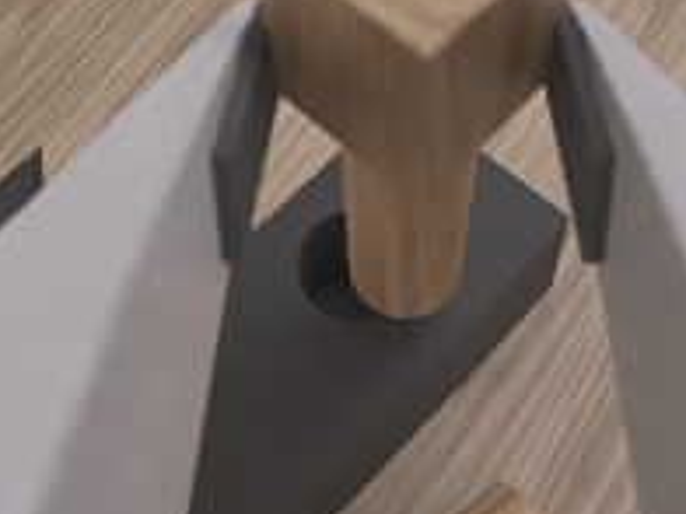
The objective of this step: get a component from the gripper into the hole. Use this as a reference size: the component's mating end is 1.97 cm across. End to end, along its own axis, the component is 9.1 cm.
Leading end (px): (405, 267)
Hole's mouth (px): (358, 263)
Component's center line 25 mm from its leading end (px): (407, 201)
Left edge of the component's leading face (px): (349, 269)
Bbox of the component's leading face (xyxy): [350, 217, 460, 318]
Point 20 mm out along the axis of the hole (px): (353, 214)
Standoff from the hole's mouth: 10.9 mm
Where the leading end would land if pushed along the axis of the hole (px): (405, 291)
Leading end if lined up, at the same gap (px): (355, 238)

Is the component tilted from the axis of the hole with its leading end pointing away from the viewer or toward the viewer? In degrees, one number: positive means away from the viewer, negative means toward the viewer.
1

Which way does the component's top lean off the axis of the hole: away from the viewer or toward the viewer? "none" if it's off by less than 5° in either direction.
none

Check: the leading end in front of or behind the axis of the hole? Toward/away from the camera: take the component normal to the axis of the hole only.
In front

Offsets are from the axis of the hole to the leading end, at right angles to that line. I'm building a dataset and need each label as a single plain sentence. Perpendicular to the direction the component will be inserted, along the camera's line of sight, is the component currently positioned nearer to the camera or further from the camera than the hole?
It is positioned nearer to the camera.

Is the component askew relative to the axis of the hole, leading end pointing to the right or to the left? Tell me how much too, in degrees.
1° left
